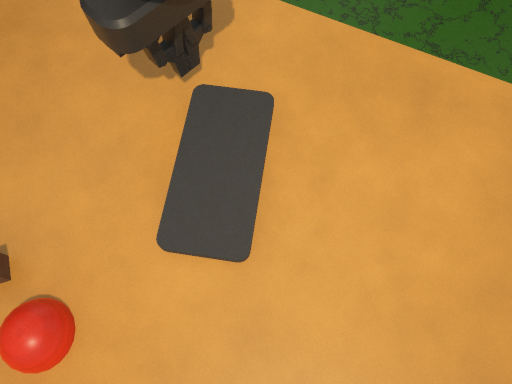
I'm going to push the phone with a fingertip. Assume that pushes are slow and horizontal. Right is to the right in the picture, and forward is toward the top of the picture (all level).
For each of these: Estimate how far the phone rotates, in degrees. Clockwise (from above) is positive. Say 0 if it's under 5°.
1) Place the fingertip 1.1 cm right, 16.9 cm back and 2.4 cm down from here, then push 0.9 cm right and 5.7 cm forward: 0
